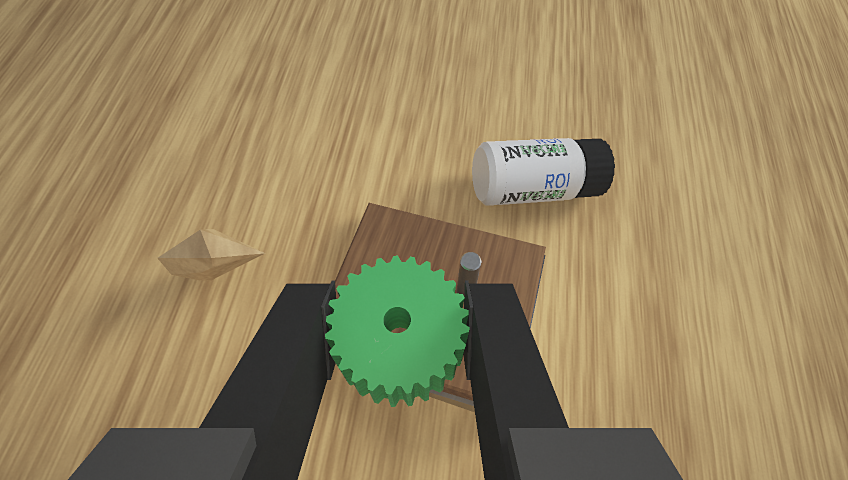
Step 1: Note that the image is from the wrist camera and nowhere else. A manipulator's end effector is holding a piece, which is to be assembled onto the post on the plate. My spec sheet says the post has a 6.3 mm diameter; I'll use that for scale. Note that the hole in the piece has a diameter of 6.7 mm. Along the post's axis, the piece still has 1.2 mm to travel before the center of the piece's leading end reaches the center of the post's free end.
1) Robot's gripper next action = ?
Shift the piece 19.5 mm right and 25.4 mm away from the camera. Then push it straight on.

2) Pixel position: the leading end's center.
(400,339)

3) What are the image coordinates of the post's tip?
(470,260)

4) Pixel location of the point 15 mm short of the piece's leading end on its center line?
(397,320)

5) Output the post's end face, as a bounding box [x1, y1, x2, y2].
[461, 252, 480, 268]

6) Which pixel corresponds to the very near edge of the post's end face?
(470,268)

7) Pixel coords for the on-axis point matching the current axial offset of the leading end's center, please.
(471,258)

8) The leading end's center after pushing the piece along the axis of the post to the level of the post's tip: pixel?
(400,340)
